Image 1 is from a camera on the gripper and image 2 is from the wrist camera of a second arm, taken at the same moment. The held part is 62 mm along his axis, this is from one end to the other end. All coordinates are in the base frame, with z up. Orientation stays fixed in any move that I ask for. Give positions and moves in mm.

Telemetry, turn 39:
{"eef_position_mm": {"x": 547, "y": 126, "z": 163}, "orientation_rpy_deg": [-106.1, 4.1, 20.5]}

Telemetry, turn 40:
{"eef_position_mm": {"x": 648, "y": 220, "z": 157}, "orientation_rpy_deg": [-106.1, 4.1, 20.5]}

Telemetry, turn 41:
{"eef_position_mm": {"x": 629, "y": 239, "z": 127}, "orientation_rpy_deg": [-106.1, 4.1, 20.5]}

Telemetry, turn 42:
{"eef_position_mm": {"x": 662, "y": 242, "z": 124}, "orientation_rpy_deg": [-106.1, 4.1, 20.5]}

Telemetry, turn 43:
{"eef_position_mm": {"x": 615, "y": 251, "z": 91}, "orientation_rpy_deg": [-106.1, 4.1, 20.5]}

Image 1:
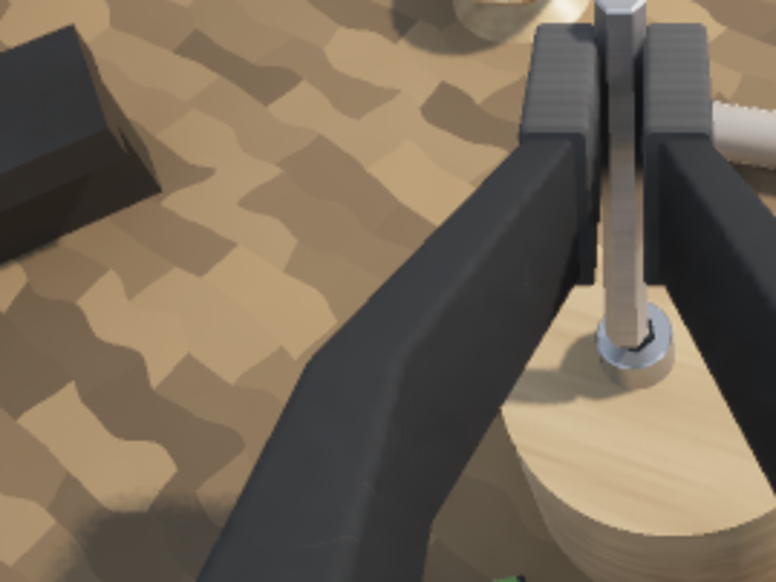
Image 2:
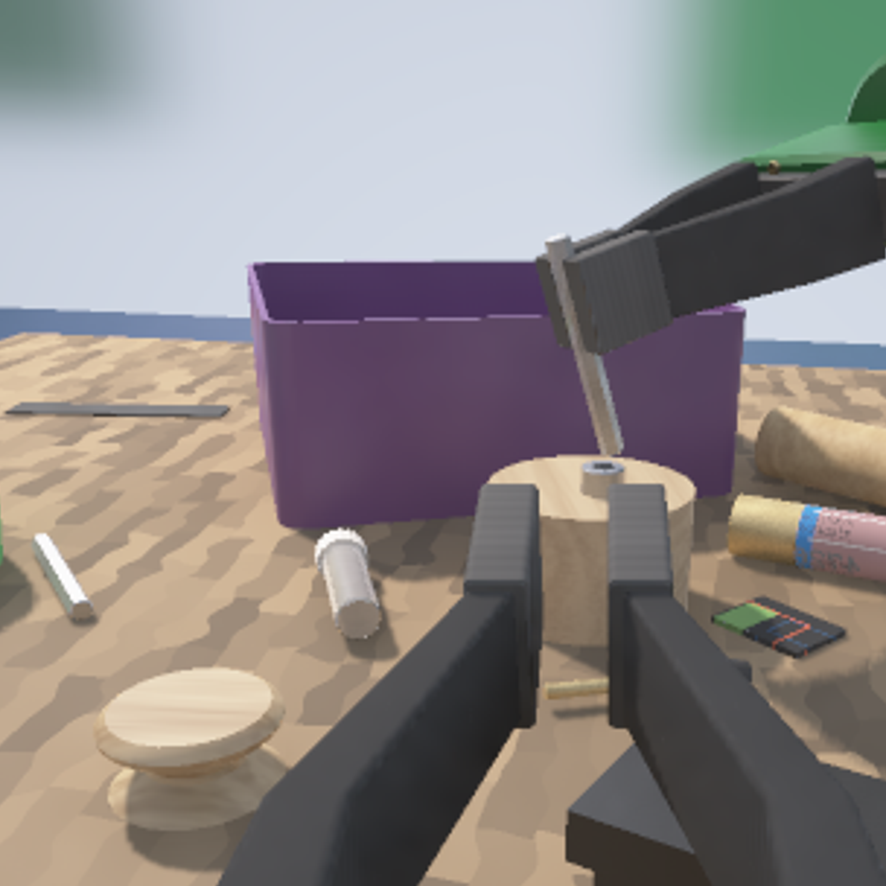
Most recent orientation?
[-106.1, 4.1, 20.5]

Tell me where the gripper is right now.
{"x": 615, "y": 251, "z": 91}

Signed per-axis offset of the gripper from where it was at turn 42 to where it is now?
{"x": -47, "y": 9, "z": -33}
